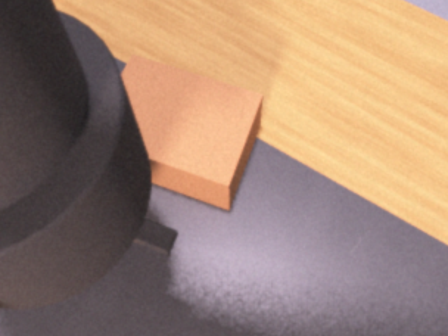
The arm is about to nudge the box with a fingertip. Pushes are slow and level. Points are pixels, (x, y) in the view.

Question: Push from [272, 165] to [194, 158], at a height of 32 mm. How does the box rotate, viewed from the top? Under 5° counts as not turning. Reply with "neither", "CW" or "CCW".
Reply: CW
